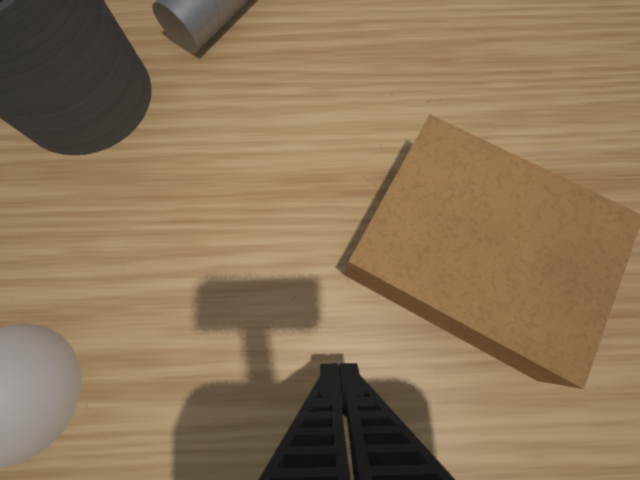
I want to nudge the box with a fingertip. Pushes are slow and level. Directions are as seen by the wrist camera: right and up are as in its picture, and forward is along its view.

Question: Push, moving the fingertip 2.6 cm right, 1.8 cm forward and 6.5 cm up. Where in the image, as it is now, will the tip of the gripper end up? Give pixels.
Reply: (387, 229)

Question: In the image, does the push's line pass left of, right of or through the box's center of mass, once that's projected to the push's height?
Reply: Left of it

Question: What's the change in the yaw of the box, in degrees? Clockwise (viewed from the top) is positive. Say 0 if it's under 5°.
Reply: 19
